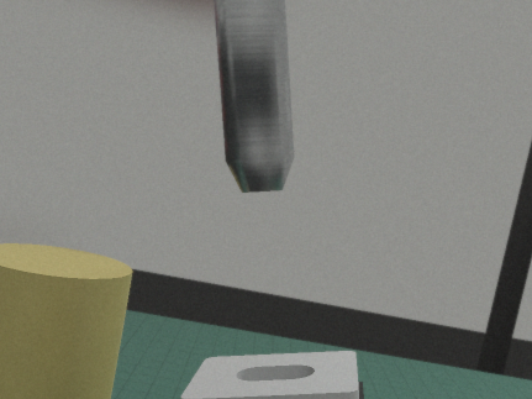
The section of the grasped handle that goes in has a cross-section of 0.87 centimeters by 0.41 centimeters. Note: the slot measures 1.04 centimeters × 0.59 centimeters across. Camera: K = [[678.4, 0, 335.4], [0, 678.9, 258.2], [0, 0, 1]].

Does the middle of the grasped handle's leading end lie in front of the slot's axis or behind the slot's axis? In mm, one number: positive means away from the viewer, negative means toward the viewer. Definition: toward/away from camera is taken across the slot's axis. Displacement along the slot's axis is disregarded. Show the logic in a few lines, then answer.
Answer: Leading end at (262, 191), slot at (275, 372)
Gap along the axis ≈ 24.1 mm
Pushed straight in, it lands at (274, 373)
Its miss has a component of 0.6 px toward the viewer
Scale that way ≈ 2.37 px/mm
Offset = 0.6 / 2.37 = 0.3 mm
Answer: -0.3
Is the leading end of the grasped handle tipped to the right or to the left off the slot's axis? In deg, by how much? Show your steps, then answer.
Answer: Leading end at (262, 191)
20 mm back along its center line: (251, 27)
If it were straight, that would be at (251, 27)
The difference has a component of 0.0 px to the right
At about 8.22 px/mm, that's 0.0 / 8.22 = 0.0 mm
Its back end leans asin(0.0 / 20) = 0° that way
Answer: 0 deg
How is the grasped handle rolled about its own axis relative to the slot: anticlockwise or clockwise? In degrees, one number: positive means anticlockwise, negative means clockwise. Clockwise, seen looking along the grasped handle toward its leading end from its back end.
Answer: 10
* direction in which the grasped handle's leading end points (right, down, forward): [0.05, 0.99, 0.15]
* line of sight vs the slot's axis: 72 deg
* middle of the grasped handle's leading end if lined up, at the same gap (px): (263, 190)
